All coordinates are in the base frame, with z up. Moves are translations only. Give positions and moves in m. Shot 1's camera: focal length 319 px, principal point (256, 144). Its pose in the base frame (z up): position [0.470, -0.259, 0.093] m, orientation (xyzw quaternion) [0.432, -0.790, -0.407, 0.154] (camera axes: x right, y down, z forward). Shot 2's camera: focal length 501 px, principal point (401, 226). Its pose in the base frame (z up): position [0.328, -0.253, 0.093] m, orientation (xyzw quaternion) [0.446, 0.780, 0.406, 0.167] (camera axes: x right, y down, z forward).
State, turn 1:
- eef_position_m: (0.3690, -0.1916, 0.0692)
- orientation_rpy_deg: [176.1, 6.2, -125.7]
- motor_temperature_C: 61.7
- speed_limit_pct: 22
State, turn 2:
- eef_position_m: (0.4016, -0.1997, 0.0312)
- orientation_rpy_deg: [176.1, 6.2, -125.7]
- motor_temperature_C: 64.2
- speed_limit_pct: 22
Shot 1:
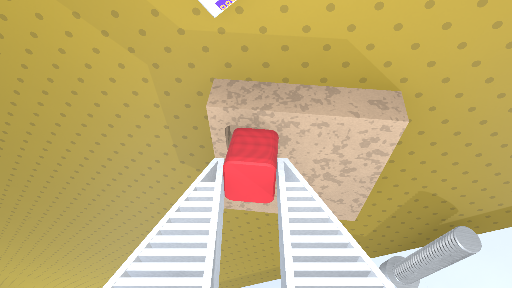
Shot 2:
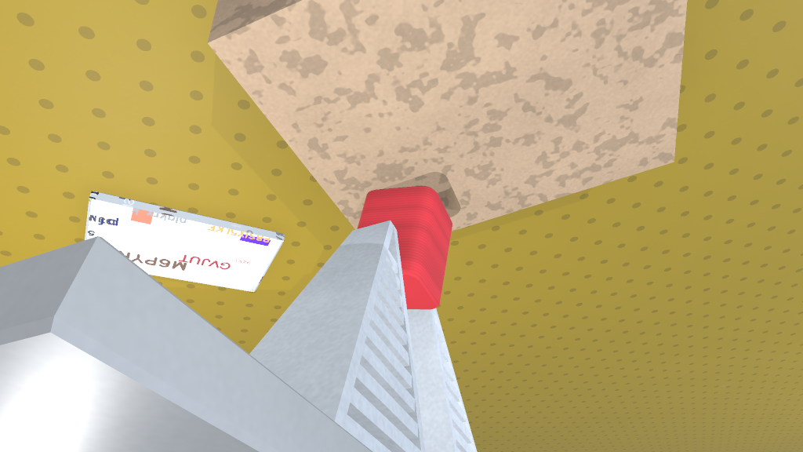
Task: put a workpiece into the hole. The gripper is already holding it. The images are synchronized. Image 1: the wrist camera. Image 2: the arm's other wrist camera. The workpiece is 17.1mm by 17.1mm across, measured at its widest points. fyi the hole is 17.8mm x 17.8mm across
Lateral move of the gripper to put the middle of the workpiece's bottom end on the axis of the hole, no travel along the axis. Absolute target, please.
(0.4024, -0.1963, 0.0312)
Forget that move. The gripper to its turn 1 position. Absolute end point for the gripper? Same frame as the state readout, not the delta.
(0.3690, -0.1916, 0.0692)
